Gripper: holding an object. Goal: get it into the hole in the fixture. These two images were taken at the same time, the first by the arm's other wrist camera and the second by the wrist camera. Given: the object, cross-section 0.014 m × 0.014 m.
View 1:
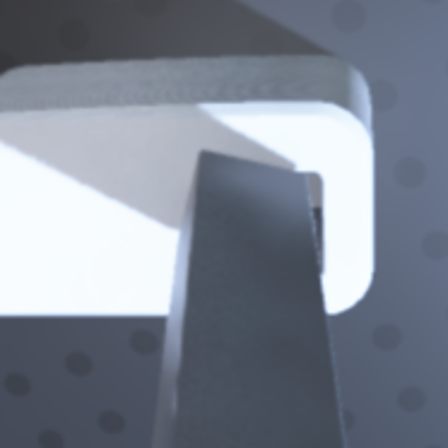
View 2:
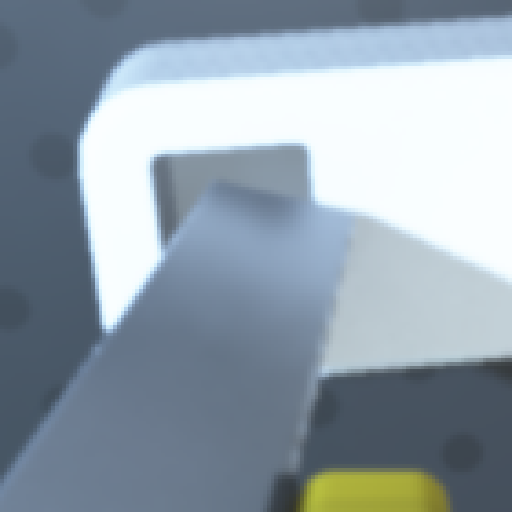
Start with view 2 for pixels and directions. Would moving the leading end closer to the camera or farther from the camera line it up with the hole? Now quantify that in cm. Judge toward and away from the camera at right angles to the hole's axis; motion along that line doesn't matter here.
closer, 0.31 cm
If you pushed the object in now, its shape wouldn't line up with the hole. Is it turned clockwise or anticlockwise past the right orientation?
It's turned clockwise past it.
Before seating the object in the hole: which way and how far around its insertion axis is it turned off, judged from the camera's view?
clockwise 17°
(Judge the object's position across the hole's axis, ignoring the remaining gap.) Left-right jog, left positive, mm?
3.0 mm
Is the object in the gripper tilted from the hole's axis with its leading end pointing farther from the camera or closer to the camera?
farther
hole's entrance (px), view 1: (264, 226)
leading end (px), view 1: (240, 210)
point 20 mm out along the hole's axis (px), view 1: (249, 295)
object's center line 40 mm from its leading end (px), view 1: (240, 391)
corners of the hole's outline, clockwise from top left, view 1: (203, 172), (322, 171), (324, 279), (210, 279)
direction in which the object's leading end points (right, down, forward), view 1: [0.00, -0.54, 0.84]
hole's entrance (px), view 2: (238, 226)
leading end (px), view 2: (270, 266)
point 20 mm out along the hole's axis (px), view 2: (235, 287)
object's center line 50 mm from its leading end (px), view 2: (194, 448)
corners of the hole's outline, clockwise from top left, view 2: (147, 154), (310, 141), (324, 295), (168, 309)
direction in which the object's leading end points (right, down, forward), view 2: [-0.02, -0.33, 0.94]
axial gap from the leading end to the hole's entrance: 0.27 cm
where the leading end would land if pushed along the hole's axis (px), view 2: (269, 258)
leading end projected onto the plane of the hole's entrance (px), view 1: (243, 202)
